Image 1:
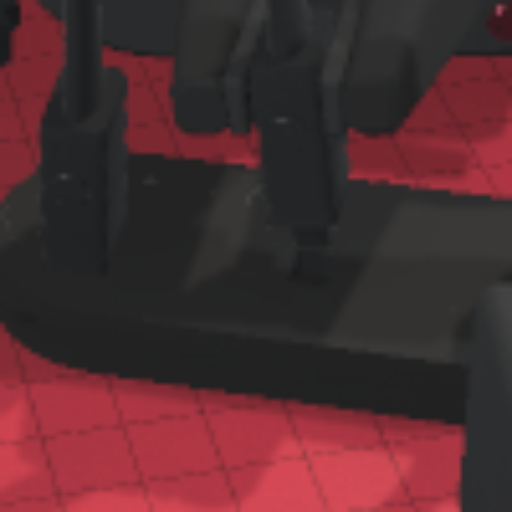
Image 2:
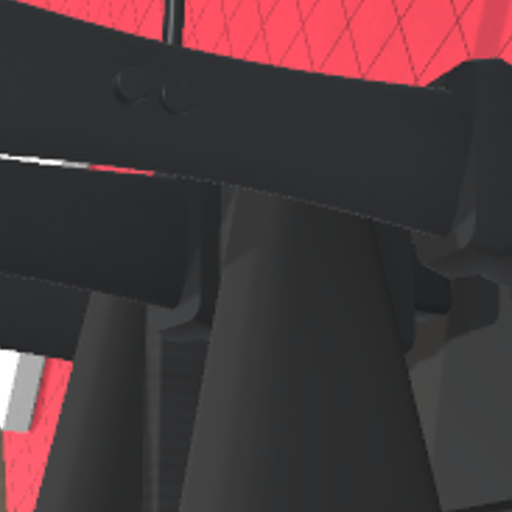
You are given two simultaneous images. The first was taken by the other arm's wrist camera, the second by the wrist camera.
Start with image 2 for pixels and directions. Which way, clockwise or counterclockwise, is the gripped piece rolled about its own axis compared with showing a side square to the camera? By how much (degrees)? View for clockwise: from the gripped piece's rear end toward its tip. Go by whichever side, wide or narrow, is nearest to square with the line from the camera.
17° counterclockwise
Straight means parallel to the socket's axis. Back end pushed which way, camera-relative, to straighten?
Away from the camera.
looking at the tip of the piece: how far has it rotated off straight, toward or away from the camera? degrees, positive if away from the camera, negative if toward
+10°
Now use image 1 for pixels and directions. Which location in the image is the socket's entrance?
(311, 268)
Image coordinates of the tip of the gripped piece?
(314, 234)
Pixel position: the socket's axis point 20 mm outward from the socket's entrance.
(322, 122)
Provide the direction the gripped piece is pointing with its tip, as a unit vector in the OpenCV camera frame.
[0.15, 0.81, 0.57]
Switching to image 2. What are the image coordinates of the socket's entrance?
(484, 292)
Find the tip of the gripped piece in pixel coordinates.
(434, 284)
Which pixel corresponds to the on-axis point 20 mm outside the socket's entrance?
(266, 256)
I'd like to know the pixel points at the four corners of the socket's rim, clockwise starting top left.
(469, 263), (498, 251), (499, 321), (470, 332)
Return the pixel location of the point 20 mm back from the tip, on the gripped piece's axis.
(230, 251)
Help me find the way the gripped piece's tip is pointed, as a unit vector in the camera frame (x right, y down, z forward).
[0.81, 0.14, 0.56]
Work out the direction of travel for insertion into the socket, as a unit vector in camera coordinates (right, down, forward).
[0.90, 0.15, 0.41]
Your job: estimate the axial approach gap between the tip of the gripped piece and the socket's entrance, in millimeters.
4.8
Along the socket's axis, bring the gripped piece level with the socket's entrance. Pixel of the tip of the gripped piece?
(483, 292)
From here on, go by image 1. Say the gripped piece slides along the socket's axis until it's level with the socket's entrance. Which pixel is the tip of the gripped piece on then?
(312, 267)
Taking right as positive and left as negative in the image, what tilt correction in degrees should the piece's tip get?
-9°
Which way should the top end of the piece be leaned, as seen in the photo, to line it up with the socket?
Right
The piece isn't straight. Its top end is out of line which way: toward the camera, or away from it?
away
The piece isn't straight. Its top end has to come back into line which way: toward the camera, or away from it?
toward
